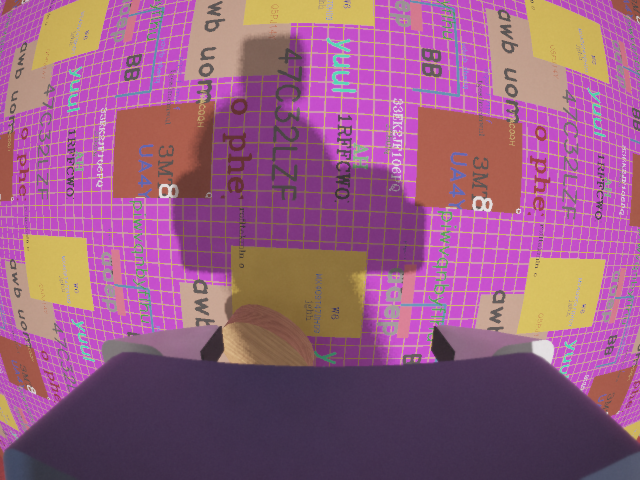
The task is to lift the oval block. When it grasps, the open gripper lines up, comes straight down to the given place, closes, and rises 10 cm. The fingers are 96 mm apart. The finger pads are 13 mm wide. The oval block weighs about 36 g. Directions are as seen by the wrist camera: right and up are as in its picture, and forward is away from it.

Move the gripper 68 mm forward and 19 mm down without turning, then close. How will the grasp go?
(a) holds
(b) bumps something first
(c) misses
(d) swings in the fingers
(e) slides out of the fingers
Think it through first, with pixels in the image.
Open fingertips: (253, 336) and (398, 336)
Their height above the table: 7 mm
Way in: a finger hits the oval block at (245, 361).
Answer: b

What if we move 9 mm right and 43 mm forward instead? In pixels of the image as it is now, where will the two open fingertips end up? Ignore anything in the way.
(259, 317) and (422, 316)

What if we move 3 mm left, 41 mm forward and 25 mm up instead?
(237, 276) and (406, 276)

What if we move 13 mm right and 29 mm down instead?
(254, 395) and (452, 390)

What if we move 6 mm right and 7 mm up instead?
(234, 323) and (444, 322)

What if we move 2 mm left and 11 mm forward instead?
(225, 331) and (421, 332)

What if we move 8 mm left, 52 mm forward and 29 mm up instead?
(233, 266) and (392, 266)

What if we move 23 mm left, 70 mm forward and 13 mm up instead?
(219, 287) and (363, 288)

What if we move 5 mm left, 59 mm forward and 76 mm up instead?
(240, 190) and (394, 189)
